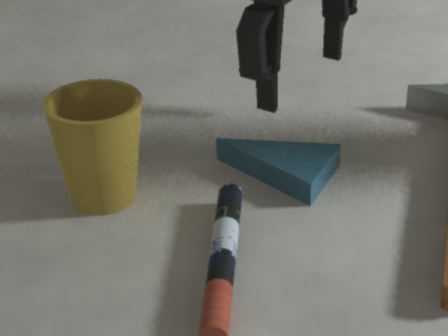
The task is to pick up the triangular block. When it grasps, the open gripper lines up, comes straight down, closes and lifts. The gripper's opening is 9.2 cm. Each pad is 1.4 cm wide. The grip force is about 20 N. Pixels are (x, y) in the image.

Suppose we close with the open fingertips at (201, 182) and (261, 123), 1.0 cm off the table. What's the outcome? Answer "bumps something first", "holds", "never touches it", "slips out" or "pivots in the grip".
holds
